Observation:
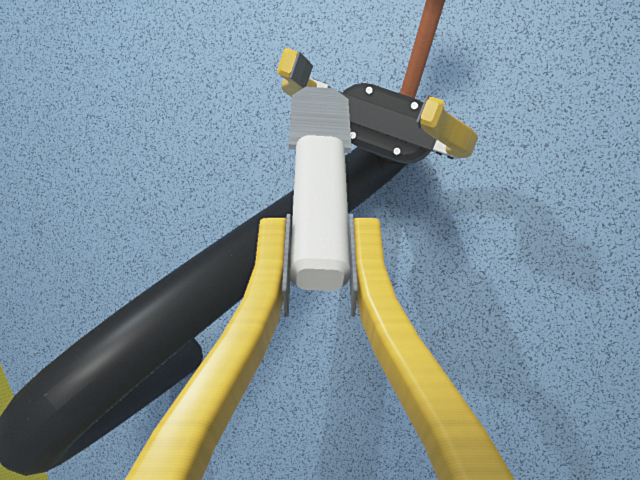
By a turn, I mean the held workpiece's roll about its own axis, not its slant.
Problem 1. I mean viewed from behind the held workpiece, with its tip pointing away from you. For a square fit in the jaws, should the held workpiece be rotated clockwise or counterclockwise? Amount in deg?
4.4 degrees counterclockwise
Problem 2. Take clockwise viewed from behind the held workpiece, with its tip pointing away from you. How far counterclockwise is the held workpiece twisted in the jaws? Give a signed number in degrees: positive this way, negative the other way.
-4.4
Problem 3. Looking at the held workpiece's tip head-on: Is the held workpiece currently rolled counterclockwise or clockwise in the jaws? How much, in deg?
4.4 degrees counterclockwise
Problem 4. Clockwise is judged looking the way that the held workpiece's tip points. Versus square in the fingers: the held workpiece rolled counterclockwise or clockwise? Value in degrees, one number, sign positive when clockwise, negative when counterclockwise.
4.4
